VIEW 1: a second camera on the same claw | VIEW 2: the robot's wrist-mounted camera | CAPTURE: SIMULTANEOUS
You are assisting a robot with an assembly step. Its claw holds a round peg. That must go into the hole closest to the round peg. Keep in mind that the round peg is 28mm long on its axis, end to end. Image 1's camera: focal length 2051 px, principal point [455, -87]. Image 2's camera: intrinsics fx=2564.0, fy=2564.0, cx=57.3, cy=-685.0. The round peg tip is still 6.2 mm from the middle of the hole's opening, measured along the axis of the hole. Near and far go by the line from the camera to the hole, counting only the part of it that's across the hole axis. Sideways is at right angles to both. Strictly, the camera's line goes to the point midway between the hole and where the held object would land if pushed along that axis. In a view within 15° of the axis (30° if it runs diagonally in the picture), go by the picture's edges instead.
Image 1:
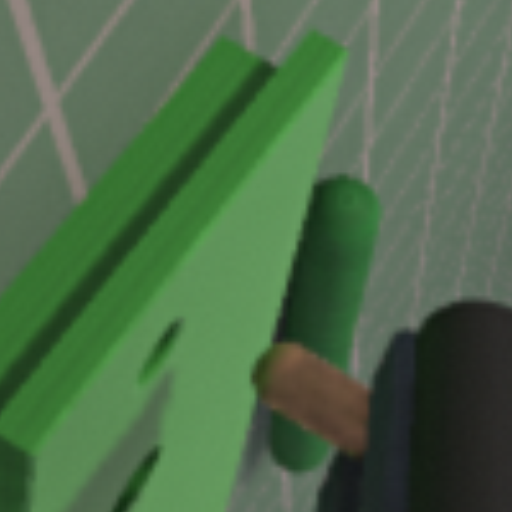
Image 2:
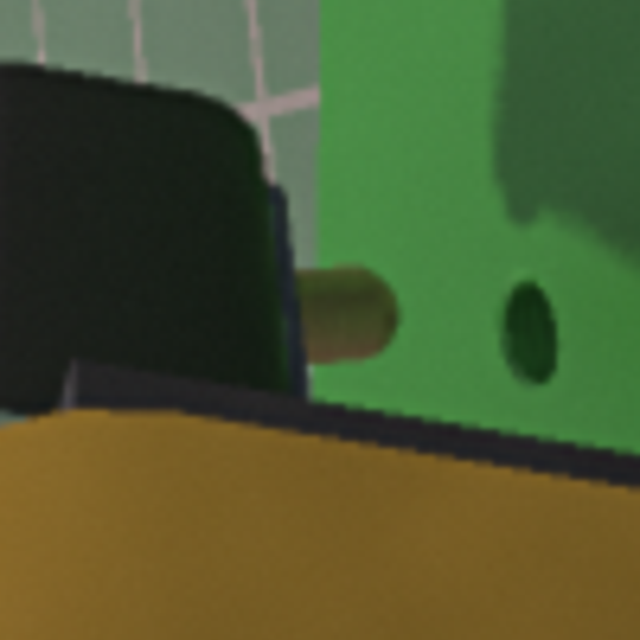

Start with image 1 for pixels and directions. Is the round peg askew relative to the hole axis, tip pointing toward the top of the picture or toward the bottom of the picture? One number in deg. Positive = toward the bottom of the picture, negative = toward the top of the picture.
0
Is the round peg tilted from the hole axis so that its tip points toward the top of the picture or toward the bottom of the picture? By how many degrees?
0°
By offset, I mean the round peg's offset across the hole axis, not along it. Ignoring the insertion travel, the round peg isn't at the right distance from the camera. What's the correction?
Bring it closer to the camera.
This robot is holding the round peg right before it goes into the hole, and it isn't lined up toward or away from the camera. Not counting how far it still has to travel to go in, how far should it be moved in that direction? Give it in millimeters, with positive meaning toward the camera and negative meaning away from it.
+2.4 mm
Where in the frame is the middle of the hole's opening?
[159, 354]
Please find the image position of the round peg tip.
[257, 359]
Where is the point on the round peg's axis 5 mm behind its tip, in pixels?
[312, 393]
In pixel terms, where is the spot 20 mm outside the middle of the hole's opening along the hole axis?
[385, 492]
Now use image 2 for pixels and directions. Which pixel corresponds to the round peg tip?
[393, 309]
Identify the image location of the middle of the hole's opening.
[527, 331]
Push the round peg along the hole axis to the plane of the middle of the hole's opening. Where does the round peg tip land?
[487, 301]
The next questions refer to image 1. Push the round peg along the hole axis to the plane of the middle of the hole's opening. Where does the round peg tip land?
[189, 318]
